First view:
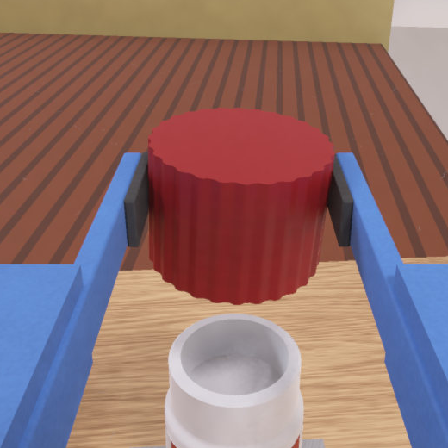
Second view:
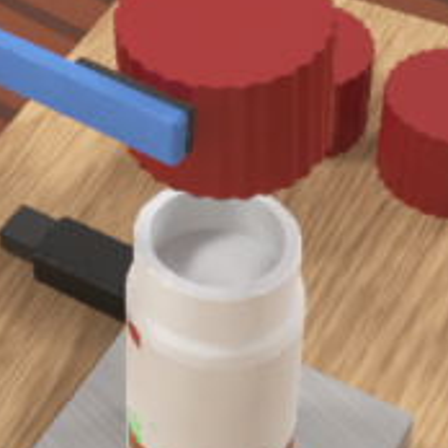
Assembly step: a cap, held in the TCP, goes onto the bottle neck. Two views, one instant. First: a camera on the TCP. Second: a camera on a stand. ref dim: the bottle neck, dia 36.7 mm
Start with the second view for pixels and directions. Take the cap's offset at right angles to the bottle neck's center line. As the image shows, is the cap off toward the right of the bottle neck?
Yes
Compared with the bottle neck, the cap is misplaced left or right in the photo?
Right
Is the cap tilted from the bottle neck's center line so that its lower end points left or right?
Right
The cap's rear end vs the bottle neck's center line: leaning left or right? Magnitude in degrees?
Left, 3°
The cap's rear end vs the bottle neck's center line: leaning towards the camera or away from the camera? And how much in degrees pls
Towards, 1°
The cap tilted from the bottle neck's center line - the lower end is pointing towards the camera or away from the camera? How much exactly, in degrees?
Away, 1°
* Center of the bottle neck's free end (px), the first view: (234, 354)
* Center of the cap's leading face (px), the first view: (234, 249)
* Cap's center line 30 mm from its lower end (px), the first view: (241, 142)
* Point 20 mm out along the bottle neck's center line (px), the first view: (235, 294)
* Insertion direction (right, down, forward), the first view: [-0.02, 0.91, 0.41]
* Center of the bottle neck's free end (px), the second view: (216, 235)
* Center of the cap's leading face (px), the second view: (226, 125)
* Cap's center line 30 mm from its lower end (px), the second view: (222, 16)
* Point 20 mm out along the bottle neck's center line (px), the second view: (219, 170)
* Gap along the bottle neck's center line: 33.2 mm
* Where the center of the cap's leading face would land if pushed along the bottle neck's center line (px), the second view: (221, 236)
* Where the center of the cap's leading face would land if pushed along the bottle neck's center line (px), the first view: (233, 351)
